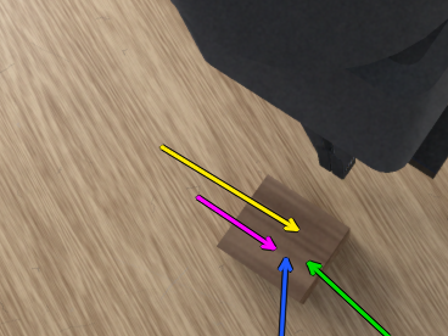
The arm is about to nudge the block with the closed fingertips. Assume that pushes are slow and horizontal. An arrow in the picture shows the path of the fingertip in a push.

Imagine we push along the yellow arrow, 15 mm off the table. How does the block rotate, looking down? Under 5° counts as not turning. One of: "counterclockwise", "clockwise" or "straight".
clockwise
